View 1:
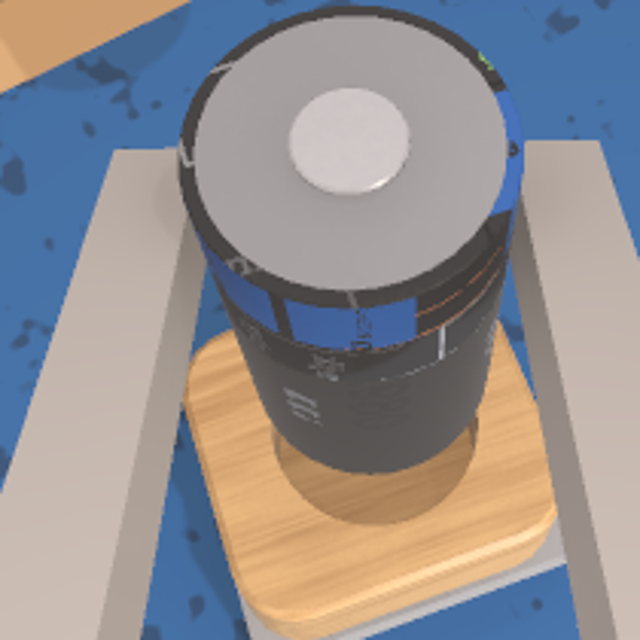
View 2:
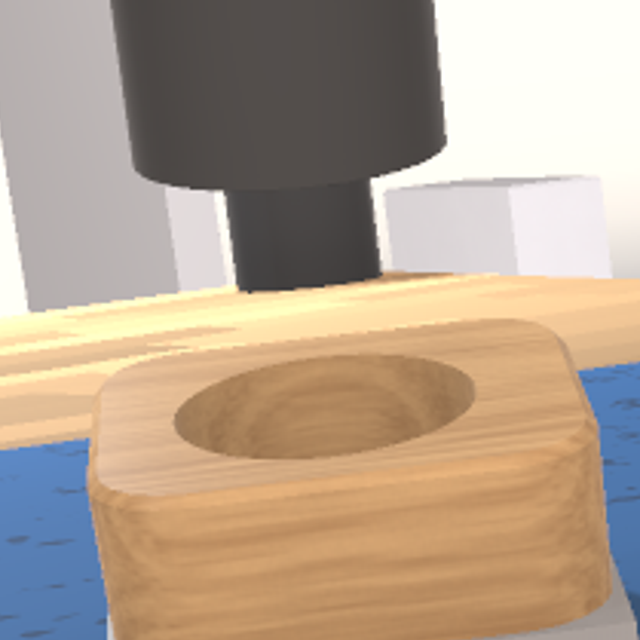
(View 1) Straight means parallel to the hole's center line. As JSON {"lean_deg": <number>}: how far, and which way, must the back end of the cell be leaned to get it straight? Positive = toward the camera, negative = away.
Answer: {"lean_deg": -1.8}
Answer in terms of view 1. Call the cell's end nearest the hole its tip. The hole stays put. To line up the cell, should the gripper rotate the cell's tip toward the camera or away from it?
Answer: Rotate the tip 1.8° toward the camera.
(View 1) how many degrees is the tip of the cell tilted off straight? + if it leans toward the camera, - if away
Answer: -1.8°
